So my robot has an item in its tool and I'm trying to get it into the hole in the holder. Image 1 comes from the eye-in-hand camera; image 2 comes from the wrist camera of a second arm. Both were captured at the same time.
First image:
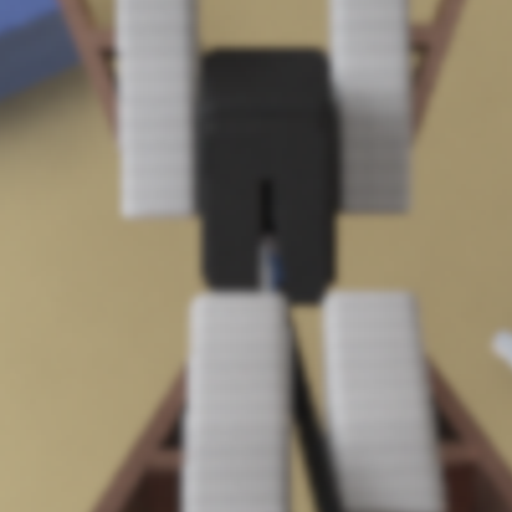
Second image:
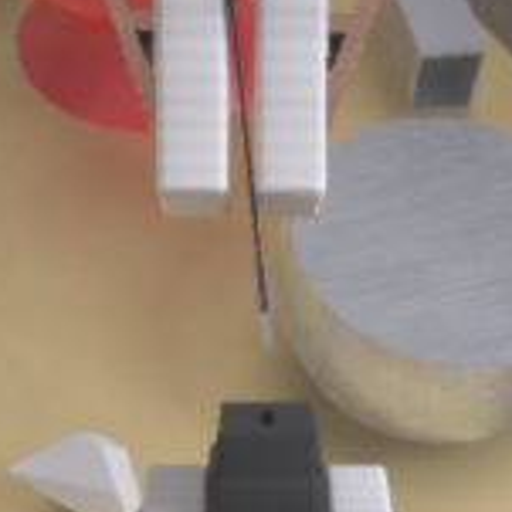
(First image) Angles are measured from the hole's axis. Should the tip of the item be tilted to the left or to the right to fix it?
The tip should be tilted to the right.
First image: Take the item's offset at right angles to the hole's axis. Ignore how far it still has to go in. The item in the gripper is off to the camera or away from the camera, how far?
Away from the camera, 2 mm.
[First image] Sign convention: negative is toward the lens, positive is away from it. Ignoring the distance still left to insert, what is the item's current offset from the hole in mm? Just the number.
2
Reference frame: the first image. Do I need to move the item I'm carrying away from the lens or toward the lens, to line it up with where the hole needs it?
I need to move it toward the lens.
